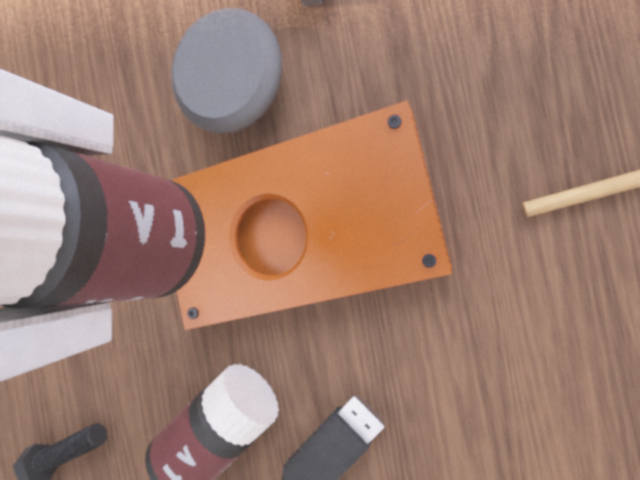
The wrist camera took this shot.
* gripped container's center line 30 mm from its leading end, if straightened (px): (42, 240)
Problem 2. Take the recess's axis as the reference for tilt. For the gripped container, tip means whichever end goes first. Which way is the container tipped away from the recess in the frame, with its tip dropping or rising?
dropping
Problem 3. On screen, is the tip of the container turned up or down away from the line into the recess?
down
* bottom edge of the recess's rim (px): (268, 276)
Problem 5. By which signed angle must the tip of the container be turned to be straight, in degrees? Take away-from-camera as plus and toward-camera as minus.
+2.6°
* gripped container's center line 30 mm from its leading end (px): (36, 225)
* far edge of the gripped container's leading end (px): (122, 239)
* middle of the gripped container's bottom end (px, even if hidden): (161, 238)
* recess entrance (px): (267, 237)
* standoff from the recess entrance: 59.9 mm
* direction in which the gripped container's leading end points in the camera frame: [0.36, 0.07, 0.93]
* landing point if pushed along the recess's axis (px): (270, 237)
